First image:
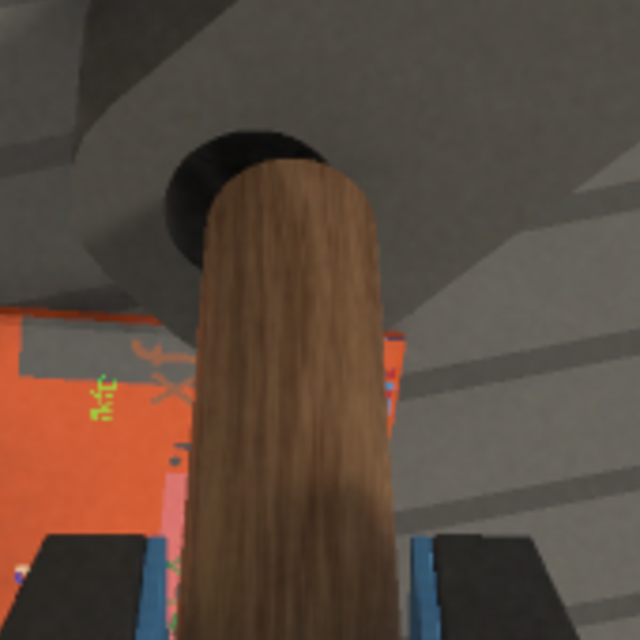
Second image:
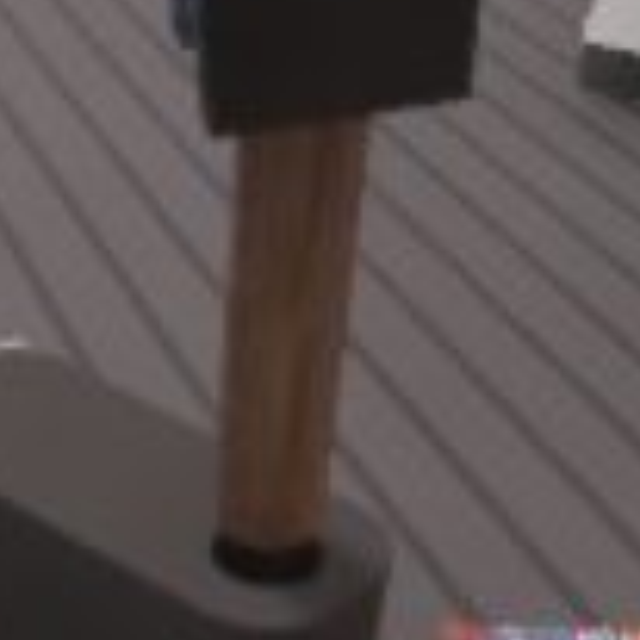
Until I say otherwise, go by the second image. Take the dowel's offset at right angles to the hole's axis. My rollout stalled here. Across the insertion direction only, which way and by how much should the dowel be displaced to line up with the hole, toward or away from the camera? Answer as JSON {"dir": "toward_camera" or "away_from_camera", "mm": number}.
{"dir": "toward_camera", "mm": 2.7}
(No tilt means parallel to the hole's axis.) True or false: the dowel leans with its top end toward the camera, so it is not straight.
True
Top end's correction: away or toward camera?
away
